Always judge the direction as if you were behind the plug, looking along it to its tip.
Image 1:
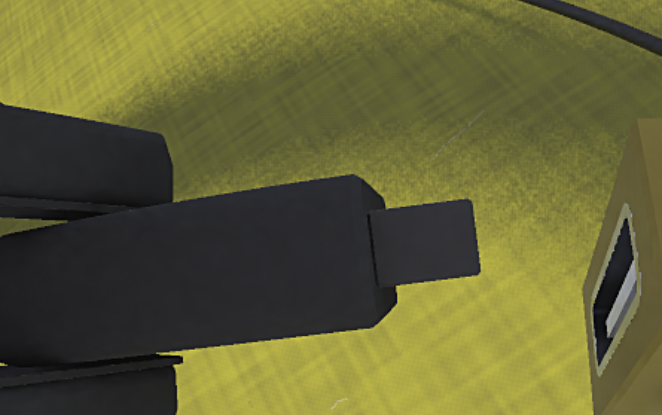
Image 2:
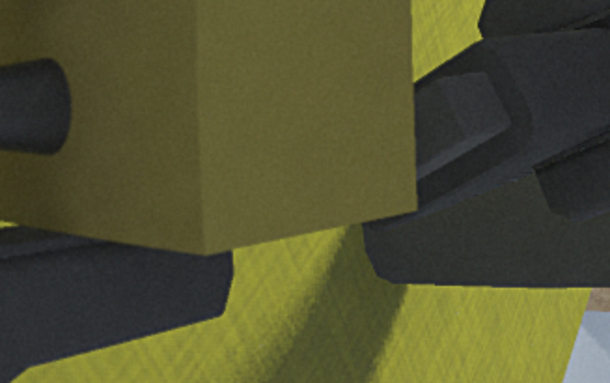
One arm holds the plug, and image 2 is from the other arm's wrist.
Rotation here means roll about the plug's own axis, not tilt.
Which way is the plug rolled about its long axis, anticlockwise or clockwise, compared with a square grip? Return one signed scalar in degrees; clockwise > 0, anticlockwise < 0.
2
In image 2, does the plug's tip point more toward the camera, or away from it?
Toward
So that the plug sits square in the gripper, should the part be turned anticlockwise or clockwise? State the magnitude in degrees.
2° anticlockwise
